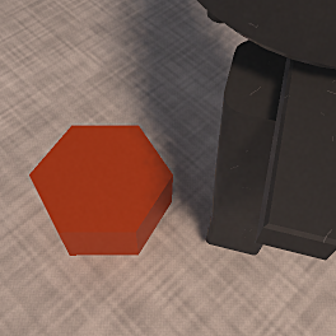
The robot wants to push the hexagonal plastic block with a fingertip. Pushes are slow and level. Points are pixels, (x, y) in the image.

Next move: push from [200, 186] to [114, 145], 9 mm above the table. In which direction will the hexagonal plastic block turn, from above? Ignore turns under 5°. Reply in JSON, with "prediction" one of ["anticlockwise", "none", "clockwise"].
{"prediction": "anticlockwise"}
